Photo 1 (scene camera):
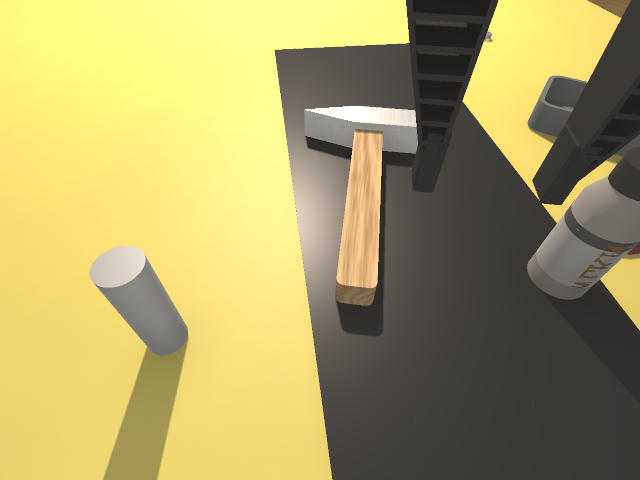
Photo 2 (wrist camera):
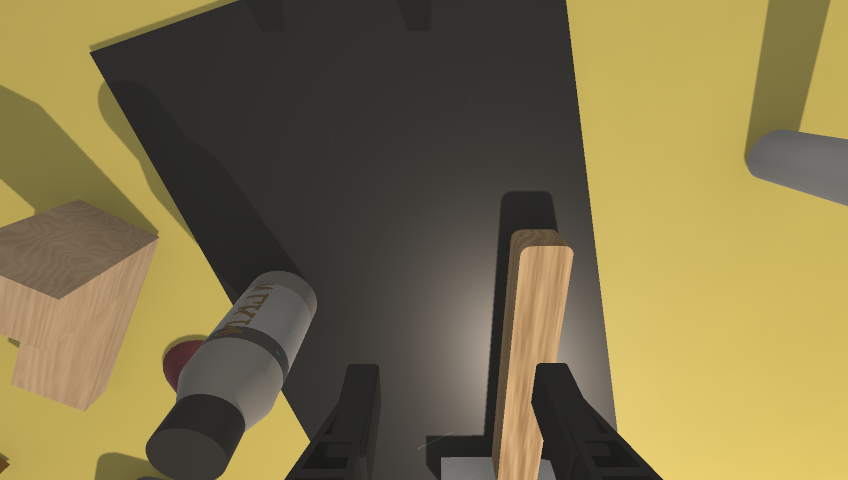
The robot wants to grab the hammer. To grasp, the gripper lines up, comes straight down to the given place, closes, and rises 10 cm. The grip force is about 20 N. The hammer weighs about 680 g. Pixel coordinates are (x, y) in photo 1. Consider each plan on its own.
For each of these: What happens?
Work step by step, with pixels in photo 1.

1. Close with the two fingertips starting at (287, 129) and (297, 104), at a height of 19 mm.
Way in: clear.
Between the pads: nothing. They close 6 mm to the side of it.
Answer: The fingers miss it, and close on air.

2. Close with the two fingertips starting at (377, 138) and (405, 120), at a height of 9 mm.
Way in: a finger hits the hammer at (374, 117).
Answer: A finger hits the hammer on the way in.
